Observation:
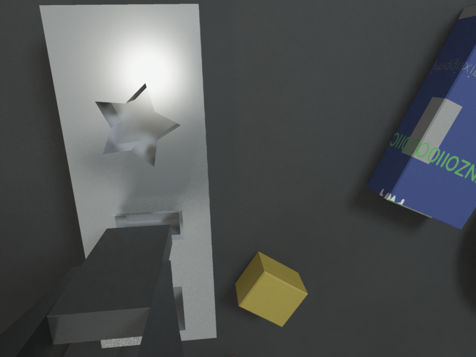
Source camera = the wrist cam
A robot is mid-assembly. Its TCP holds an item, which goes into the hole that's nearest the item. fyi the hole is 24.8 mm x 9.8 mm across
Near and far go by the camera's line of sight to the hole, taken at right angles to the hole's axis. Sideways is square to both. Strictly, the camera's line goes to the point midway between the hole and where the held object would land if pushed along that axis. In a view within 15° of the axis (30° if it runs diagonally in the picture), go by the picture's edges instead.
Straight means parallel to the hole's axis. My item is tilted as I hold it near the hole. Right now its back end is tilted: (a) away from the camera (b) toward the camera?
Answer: b

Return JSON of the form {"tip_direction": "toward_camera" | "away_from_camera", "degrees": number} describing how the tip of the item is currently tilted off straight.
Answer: {"tip_direction": "away_from_camera", "degrees": 2}

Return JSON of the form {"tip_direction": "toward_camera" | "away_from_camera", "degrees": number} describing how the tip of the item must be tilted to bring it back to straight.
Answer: {"tip_direction": "toward_camera", "degrees": 2}

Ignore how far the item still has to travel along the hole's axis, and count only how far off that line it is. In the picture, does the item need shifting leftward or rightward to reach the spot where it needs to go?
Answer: It needs shifting rightward.

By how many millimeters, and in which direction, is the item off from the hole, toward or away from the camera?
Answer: 0.8 mm toward the camera

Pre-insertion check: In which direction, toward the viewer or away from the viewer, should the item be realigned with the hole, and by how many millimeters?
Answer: Away from the viewer, 0.8 mm
